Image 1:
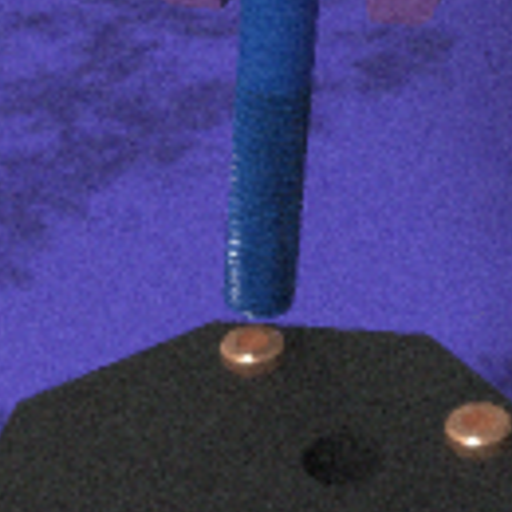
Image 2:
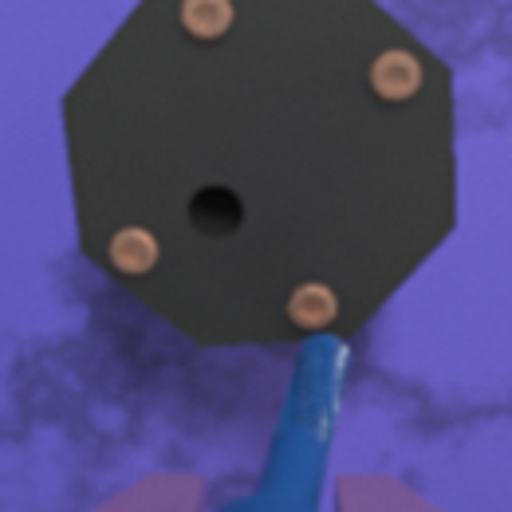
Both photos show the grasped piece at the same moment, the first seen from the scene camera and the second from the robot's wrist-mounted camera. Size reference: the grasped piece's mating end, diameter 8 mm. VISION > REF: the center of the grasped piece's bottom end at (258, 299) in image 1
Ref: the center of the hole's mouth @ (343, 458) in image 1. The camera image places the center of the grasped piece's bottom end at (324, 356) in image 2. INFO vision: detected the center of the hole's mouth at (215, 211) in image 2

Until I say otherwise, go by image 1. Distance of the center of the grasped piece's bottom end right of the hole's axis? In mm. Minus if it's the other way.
-7
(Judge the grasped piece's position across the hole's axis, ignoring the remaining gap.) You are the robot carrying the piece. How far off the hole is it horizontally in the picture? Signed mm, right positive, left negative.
-7 mm
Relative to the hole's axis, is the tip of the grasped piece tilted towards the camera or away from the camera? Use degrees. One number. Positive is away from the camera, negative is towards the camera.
3
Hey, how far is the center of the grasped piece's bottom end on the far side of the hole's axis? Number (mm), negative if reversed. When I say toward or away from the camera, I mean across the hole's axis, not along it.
27
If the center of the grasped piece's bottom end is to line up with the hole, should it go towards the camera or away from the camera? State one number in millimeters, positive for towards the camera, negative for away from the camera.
27
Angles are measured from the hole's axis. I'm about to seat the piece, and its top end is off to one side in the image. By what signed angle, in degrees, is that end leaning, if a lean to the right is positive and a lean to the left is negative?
8°
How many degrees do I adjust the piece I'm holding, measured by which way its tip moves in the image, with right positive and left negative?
8°
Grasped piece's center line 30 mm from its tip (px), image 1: (275, 62)
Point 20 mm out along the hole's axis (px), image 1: (328, 293)
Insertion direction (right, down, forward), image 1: [0.04, 0.82, 0.57]
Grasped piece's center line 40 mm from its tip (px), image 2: (285, 506)
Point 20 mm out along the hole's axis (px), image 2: (204, 257)
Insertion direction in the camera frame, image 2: [0.00, -0.20, 0.98]
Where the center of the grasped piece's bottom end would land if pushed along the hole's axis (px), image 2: (323, 351)
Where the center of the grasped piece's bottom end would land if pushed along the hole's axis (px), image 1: (260, 311)
